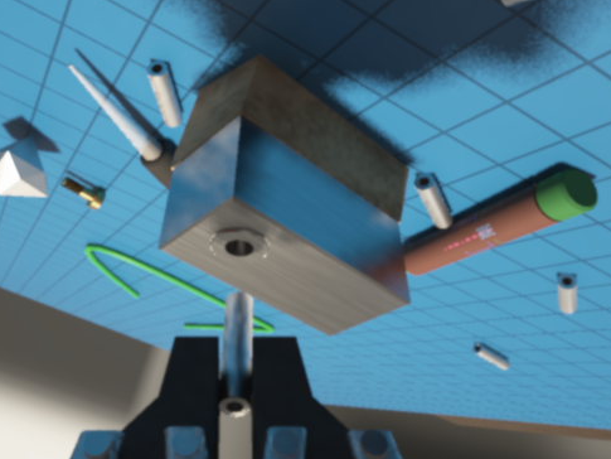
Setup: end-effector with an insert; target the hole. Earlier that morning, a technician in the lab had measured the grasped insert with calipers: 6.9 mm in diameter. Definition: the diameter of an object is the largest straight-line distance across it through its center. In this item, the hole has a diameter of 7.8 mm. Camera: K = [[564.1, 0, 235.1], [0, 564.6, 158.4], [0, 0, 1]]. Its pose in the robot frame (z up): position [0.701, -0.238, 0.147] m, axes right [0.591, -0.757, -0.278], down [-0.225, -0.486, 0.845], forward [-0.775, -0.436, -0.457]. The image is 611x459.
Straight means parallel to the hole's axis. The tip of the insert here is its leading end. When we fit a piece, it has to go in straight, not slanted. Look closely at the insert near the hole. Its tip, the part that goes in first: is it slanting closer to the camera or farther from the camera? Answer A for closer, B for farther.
B

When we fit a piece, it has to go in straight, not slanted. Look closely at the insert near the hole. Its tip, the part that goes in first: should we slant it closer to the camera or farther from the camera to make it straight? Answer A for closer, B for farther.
A
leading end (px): [239, 301]

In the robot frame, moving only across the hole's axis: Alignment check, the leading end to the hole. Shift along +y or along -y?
+y
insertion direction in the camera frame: [0.07, -0.73, 0.68]

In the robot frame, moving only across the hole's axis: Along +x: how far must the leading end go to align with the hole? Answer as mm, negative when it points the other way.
1.1
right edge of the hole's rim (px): [253, 249]
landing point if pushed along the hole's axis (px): [242, 253]
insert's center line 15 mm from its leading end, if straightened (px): [235, 359]
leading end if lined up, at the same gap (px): [235, 296]

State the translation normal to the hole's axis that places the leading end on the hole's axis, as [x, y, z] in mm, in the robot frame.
[1.1, 2.3, -0.4]
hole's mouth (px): [239, 248]

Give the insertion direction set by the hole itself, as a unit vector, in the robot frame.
[-0.33, 0.00, -0.95]

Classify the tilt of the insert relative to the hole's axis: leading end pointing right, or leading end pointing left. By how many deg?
1 degree left
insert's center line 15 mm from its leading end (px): [237, 350]
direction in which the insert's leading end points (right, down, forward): [0.04, -0.54, 0.84]

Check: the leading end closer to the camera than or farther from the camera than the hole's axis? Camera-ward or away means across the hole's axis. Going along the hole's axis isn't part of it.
farther

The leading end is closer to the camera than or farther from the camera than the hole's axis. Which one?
farther
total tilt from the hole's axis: 14 degrees
